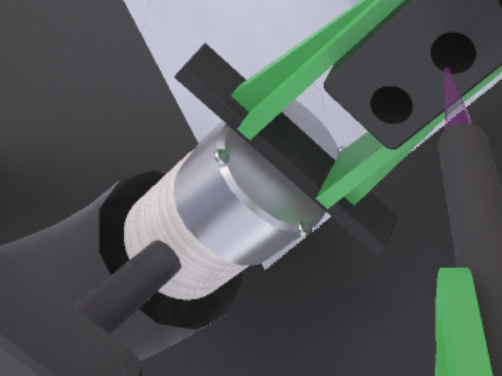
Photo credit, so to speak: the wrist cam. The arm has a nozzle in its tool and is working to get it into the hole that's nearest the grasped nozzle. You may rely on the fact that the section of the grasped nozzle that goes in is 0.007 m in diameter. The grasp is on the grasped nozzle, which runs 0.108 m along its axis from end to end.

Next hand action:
Swing the nozzle's tail end 11 degrees left, pivoting on its tip. Shift the nozzle 3 mm toward the camera. Then guide it straight in.
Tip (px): (446, 69)
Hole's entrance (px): (453, 53)
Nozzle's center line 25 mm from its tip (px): (457, 118)
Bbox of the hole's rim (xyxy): [430, 32, 476, 73]
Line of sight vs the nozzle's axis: 26 degrees
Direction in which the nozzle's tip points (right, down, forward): [0.01, -0.50, 0.87]
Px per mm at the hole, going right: 4.0
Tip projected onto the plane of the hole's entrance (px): (447, 64)
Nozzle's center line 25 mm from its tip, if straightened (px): (435, 116)
